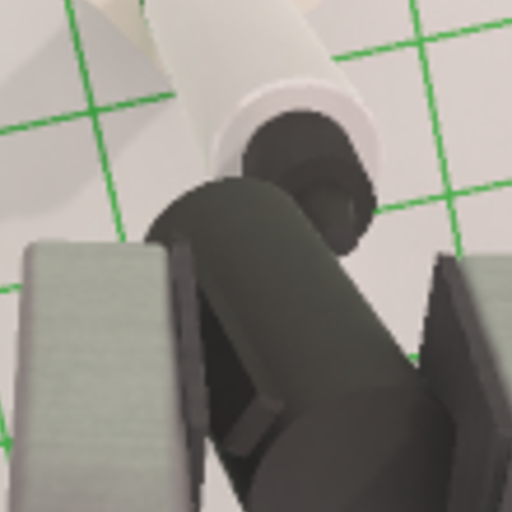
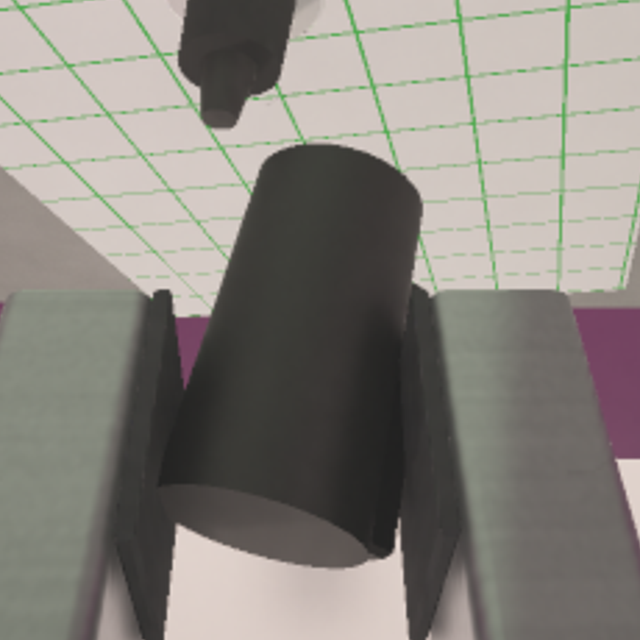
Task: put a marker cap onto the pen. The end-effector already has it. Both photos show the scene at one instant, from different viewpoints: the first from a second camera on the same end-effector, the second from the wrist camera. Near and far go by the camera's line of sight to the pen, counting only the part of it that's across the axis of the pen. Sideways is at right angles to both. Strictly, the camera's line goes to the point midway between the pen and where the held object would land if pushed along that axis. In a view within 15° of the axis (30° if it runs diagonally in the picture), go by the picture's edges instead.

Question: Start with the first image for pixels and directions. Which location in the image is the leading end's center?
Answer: (222, 255)
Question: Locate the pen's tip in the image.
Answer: (340, 240)
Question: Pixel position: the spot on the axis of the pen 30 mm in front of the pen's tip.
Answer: (450, 440)
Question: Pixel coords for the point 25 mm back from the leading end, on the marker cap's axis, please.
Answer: (335, 446)
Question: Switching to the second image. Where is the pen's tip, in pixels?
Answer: (219, 119)
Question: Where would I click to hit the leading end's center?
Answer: (339, 193)
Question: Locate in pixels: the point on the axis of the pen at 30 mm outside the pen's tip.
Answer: (156, 448)
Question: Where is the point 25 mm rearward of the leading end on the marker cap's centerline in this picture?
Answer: (271, 470)
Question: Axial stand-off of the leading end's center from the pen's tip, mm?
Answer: 6.1 mm
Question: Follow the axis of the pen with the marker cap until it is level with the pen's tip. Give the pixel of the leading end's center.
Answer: (343, 140)
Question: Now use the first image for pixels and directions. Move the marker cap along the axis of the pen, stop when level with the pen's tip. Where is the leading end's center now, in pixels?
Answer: (210, 223)
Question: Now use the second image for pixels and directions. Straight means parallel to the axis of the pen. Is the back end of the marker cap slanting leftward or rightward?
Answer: It slants leftward.
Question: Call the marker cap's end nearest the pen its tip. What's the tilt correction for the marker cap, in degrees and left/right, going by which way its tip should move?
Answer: 9° left
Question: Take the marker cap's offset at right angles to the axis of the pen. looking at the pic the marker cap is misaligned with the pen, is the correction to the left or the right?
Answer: to the left
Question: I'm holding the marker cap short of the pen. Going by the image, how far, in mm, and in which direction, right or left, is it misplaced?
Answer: 12.8 mm, right
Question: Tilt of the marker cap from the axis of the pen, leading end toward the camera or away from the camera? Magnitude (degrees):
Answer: away, 3°
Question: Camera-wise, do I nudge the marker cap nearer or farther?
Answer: nearer
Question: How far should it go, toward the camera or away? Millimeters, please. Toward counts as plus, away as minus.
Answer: +1.0 mm
